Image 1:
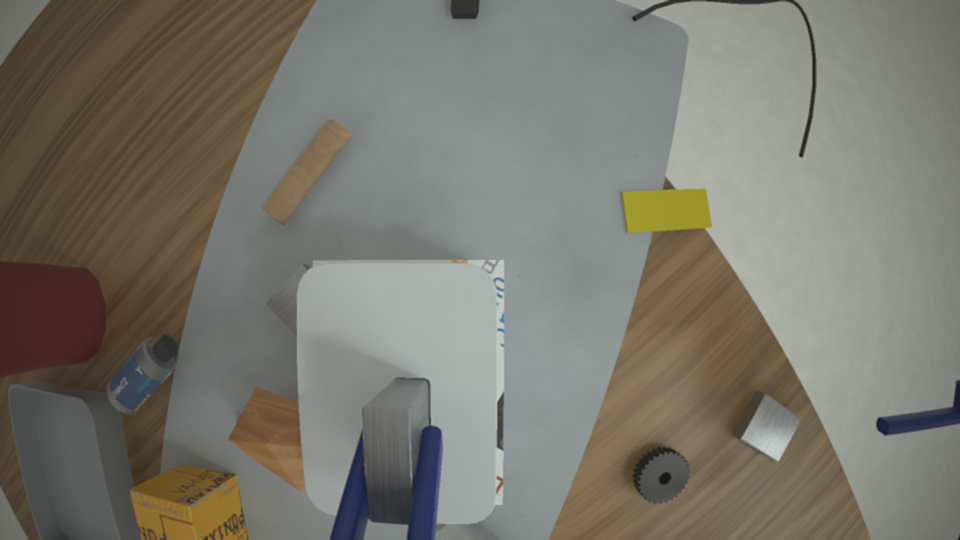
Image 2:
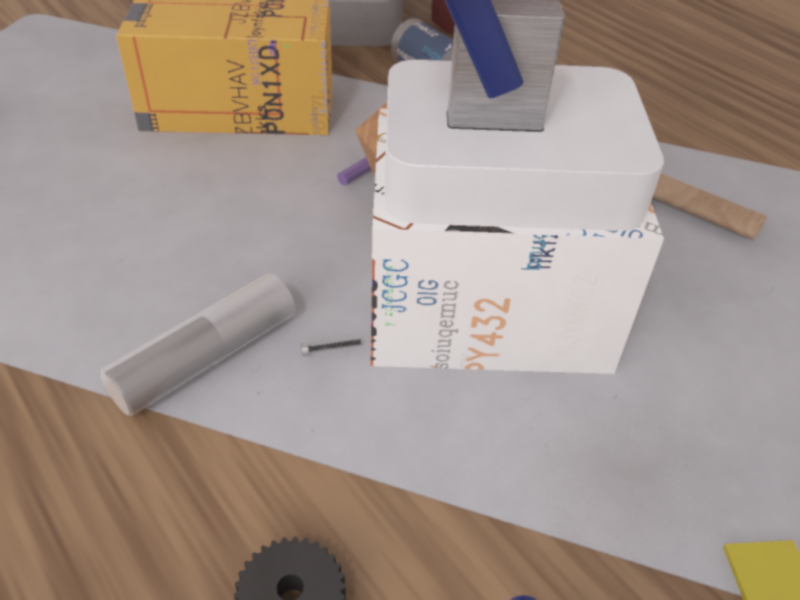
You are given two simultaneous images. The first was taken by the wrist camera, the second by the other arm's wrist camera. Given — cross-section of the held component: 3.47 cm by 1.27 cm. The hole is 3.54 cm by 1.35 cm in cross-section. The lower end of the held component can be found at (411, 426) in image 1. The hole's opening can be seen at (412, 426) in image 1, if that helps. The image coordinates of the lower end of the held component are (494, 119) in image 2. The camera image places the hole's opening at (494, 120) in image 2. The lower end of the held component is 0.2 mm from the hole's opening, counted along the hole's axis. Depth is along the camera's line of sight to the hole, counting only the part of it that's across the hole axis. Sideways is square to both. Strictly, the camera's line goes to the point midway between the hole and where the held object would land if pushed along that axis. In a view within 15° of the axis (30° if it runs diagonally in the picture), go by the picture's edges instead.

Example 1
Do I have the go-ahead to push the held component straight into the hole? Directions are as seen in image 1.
Yes. It's lined up and straight, so guide it straight in.
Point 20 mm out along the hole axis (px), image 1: (402, 442)
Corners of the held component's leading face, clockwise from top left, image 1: (392, 378), (428, 379), (430, 471), (395, 469)
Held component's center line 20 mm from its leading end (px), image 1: (401, 443)
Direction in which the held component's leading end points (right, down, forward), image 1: [0.00, 0.08, 1.00]
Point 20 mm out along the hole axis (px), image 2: (501, 70)
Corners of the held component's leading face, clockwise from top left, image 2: (447, 108), (539, 111), (543, 130), (448, 127)
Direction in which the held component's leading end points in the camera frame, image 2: [-0.03, 0.70, 0.72]
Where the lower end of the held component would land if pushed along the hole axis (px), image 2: (494, 120)
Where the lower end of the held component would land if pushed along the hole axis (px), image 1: (411, 426)
